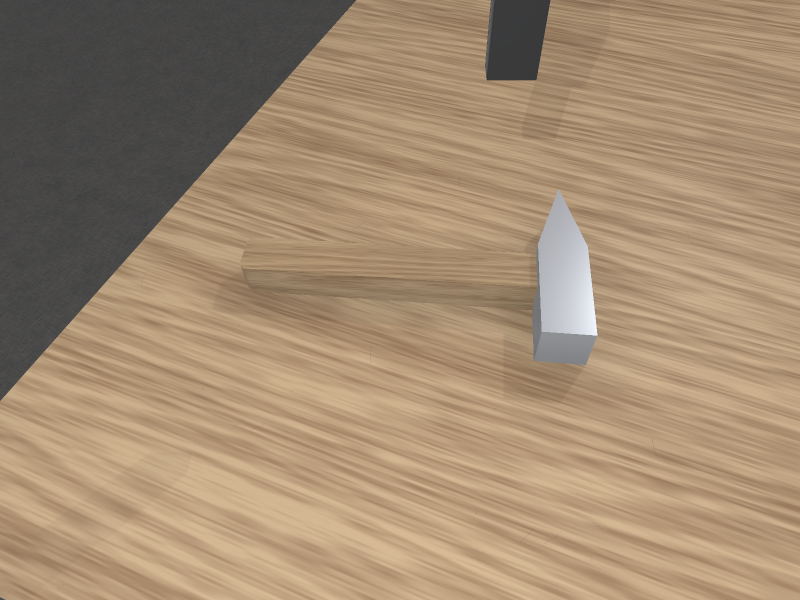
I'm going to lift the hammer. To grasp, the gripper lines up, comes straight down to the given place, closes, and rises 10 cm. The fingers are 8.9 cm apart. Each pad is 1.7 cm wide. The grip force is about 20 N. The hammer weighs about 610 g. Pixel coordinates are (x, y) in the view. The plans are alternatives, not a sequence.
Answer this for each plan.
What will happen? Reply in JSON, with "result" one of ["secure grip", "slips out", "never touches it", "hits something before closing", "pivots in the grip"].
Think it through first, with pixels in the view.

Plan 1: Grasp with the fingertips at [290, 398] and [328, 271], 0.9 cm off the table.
Way in: a finger hits the hammer at [339, 258].
Answer: {"result": "hits something before closing"}

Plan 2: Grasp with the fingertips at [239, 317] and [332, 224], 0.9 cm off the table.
Way in: clear.
The fingers overlap it by 1.2 cm from their tips.
Width at the pads: 3.7 cm
Once gripped, the pads press on it about 25° from head-on.
Weight: about 610 g
Center of mass: [543, 283], 15.3 cm horizontally from the middle of where it's gripped
That's more twist than the pads can resist.
Answer: {"result": "pivots in the grip"}
